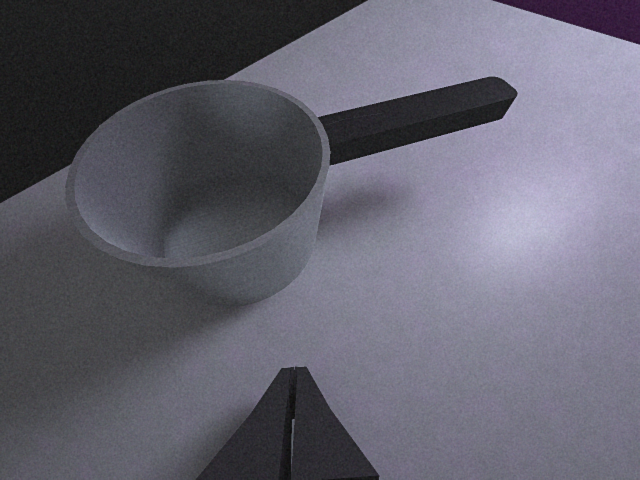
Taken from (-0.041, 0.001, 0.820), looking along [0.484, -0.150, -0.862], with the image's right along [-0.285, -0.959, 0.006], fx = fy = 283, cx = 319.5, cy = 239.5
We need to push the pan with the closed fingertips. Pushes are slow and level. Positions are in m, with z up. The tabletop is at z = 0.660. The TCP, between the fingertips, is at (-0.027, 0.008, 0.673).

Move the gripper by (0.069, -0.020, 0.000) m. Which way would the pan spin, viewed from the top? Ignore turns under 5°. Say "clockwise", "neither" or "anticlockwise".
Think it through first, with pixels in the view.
The push goes from (295, 378) to (300, 244).
In the view, it goes mostly up.
The center of mass is at (241, 202). Projected to the push's height, it's at (247, 217).
The push's line passes right of the center of mass.
Pushing up, right of the center of mass, turns it counterclockwise.
Answer: anticlockwise

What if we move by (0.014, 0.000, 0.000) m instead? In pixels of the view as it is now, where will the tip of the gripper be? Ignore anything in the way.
(287, 349)

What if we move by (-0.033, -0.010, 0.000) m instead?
(338, 454)

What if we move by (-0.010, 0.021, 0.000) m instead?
(255, 416)
